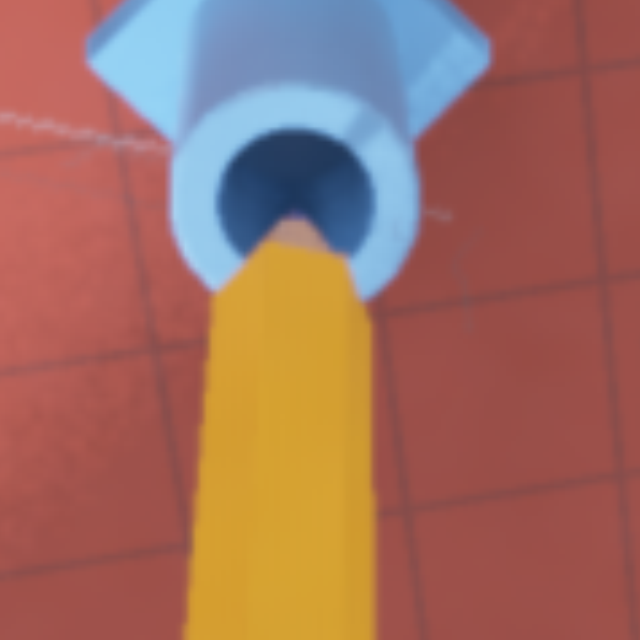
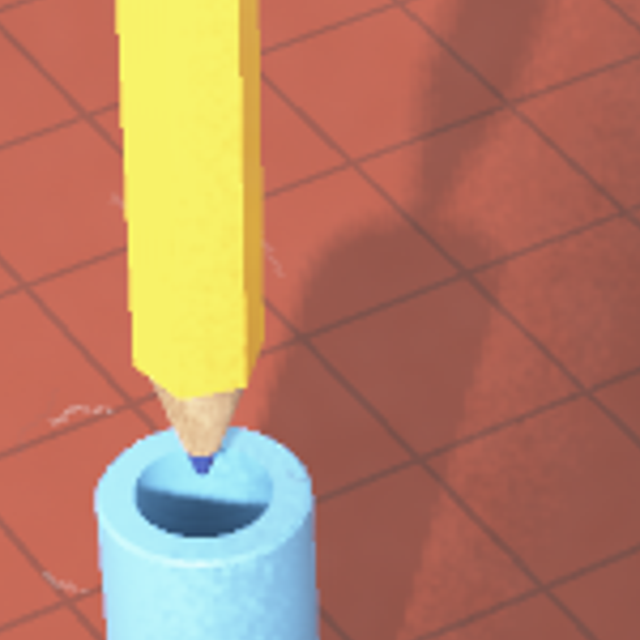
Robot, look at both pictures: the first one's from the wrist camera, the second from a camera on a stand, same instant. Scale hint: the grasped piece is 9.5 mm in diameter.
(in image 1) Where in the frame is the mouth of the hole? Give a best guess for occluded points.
(296, 203)
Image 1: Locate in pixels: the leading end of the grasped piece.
(295, 217)
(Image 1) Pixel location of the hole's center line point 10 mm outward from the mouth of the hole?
(298, 255)
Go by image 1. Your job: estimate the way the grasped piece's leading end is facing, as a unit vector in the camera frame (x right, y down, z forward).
[-0.08, -0.53, 0.84]
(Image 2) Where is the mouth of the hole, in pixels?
(203, 491)
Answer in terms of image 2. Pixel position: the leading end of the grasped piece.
(202, 471)
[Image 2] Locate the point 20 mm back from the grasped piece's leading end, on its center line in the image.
(196, 280)
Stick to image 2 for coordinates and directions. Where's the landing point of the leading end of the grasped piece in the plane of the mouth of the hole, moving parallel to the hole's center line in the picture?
(203, 493)
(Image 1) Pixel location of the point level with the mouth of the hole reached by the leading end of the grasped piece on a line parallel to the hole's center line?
(295, 207)
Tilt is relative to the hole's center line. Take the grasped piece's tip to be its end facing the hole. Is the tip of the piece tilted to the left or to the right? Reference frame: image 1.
The tip is tilted to the right.
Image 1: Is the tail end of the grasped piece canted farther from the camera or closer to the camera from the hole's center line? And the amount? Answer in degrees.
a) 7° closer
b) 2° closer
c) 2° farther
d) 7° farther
d
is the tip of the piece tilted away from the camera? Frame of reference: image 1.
no
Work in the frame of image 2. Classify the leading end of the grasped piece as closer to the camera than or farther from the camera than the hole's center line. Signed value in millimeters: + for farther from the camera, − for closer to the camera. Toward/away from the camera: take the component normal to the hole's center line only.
-0.2
